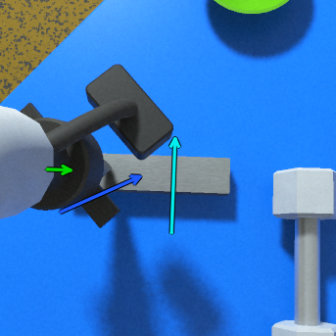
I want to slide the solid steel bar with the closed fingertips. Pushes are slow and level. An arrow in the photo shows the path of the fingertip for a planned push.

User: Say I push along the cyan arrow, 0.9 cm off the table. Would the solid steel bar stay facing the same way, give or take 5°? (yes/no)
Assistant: no
